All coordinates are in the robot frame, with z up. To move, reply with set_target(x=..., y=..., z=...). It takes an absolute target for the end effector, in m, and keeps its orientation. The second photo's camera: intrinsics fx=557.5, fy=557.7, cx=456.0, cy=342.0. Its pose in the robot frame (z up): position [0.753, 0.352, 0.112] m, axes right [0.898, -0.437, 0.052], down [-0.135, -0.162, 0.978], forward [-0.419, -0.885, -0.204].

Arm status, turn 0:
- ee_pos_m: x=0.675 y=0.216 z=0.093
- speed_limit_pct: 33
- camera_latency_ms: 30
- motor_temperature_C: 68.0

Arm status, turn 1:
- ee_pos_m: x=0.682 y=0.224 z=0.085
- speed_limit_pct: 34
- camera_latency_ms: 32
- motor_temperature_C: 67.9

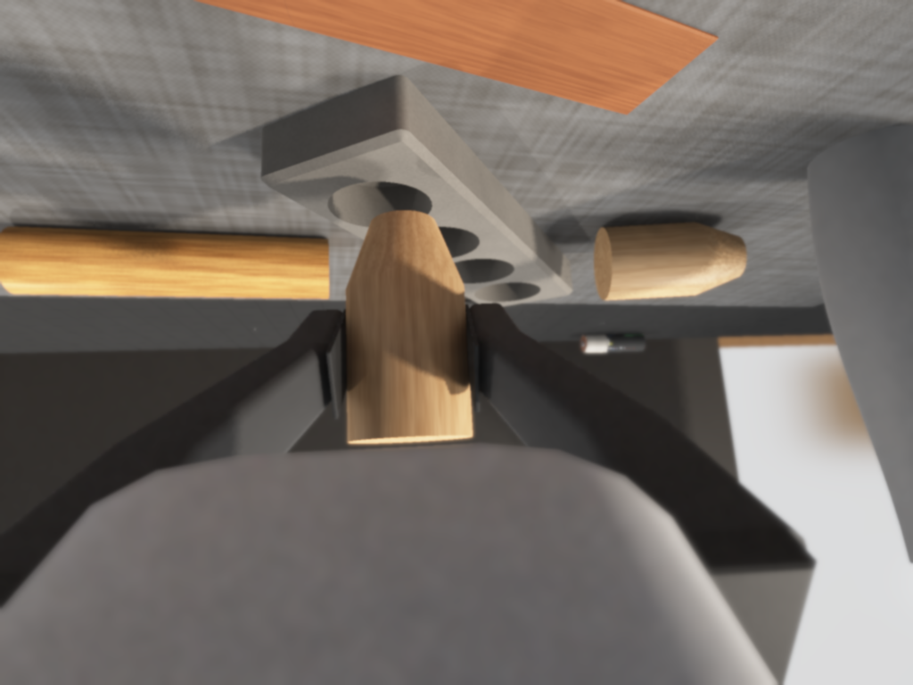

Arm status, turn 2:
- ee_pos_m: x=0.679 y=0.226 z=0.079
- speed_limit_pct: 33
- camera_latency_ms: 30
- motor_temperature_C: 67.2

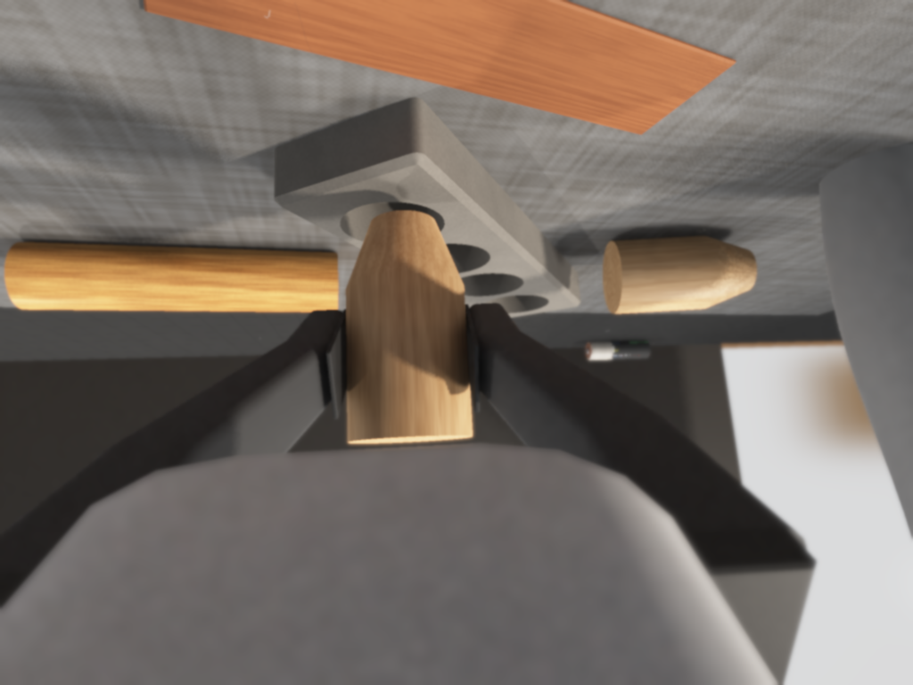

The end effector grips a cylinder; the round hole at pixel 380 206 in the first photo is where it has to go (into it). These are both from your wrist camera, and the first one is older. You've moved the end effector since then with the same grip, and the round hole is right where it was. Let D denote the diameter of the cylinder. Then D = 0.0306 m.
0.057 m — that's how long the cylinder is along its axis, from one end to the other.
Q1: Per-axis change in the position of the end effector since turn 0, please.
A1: x=0.004 y=0.010 z=-0.014

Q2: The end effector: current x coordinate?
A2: 0.679 m
